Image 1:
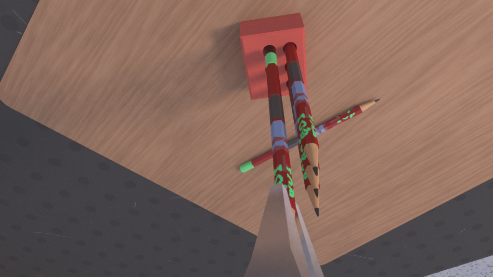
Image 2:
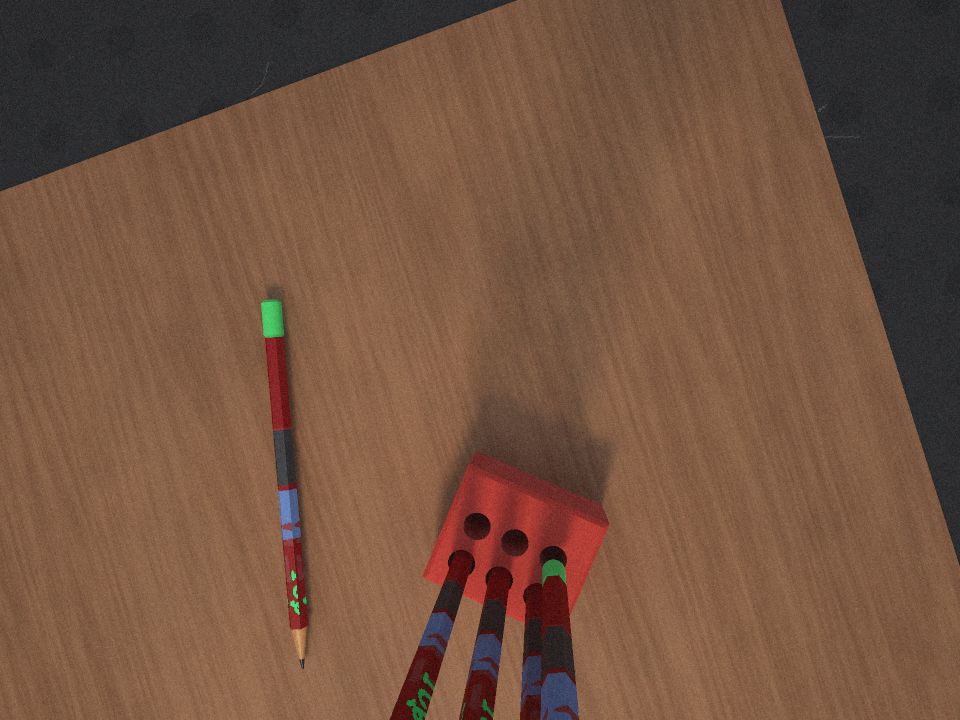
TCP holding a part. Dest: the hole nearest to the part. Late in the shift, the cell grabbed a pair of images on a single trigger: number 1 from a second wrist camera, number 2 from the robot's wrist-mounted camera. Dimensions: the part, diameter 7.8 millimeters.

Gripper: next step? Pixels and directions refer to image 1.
It's lined up and straight, so guide it straight in.

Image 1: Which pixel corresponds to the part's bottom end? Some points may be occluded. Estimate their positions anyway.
(270,56)

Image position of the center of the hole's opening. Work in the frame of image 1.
(269,51)

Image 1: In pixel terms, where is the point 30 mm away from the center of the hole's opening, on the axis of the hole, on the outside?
(271,72)

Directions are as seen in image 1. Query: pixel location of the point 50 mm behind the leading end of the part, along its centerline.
(275,97)

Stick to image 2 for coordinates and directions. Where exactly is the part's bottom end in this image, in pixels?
(553,570)

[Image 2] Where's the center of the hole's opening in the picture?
(552,559)

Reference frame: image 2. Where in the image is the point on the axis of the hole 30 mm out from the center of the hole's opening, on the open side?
(555,592)

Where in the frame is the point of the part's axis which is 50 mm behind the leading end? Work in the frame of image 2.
(556,635)

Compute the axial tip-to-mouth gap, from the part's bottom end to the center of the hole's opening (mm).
8.9 mm

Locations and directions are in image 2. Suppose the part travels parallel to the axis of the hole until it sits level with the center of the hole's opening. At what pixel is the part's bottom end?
(552,561)

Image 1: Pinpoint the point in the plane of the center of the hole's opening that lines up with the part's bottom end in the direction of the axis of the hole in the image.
(270,51)

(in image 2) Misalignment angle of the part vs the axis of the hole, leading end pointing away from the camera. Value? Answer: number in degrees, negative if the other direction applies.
0.5
